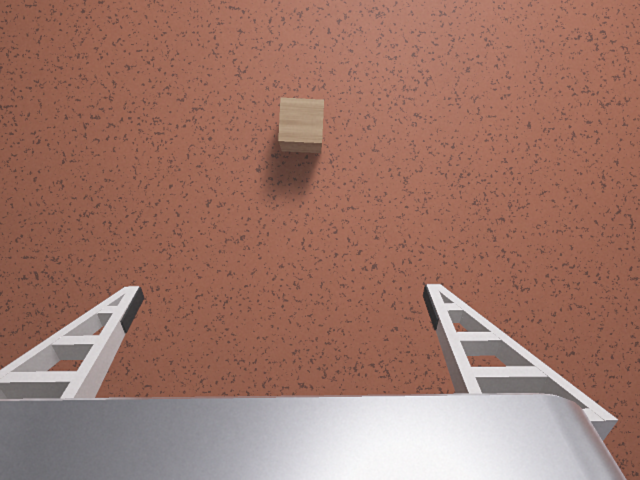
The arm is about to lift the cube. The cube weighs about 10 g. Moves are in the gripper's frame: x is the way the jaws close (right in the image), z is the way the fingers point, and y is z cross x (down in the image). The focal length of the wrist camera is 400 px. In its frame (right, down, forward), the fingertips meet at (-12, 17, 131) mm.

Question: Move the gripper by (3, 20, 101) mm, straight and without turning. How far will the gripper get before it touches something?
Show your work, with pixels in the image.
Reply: Path of the gripper's tip: (284, 291) to (302, 198)
Height above the table: 126 mm to 32 mm
Nothing is in the way.
Answer: All the way
